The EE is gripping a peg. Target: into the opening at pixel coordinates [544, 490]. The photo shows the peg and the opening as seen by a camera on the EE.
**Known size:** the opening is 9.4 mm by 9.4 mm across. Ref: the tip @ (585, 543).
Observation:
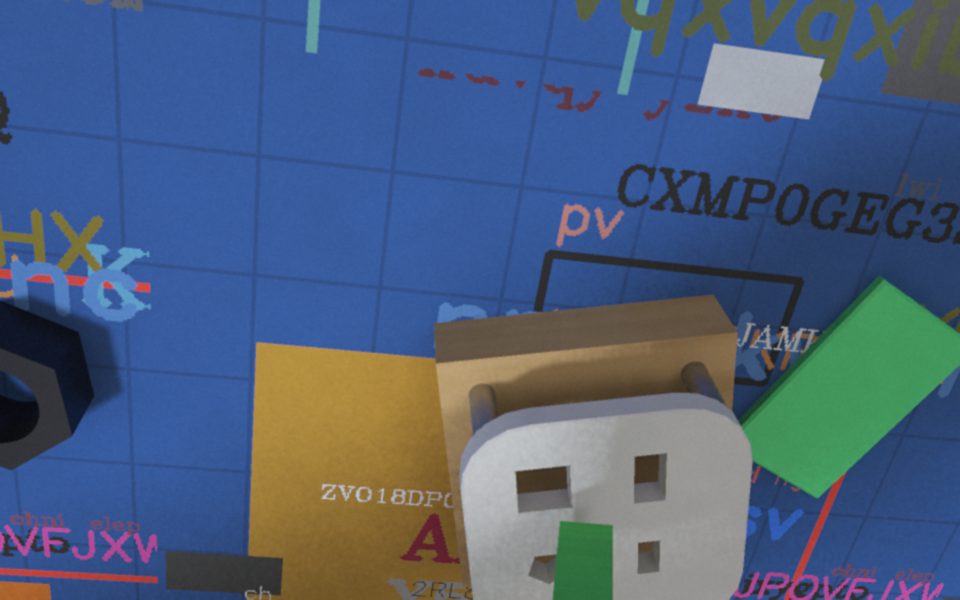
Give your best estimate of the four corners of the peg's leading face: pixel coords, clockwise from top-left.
(562, 521), (610, 525), (607, 565), (560, 561)
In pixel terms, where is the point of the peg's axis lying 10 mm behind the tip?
(583, 581)
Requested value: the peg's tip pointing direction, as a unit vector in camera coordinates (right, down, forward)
[0.14, -0.36, 0.92]
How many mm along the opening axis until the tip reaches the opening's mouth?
7.8 mm
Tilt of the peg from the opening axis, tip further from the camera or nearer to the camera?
Further
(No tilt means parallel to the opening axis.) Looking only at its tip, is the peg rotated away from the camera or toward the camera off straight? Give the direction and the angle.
Away from the camera, 10°
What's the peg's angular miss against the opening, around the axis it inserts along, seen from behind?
4 degrees clockwise
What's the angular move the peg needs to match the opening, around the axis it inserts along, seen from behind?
4 degrees counterclockwise
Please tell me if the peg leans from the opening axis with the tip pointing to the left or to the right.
Right
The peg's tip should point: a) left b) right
a
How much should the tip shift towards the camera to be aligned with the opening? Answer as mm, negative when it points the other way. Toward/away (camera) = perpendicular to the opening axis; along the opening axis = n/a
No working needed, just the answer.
6.5
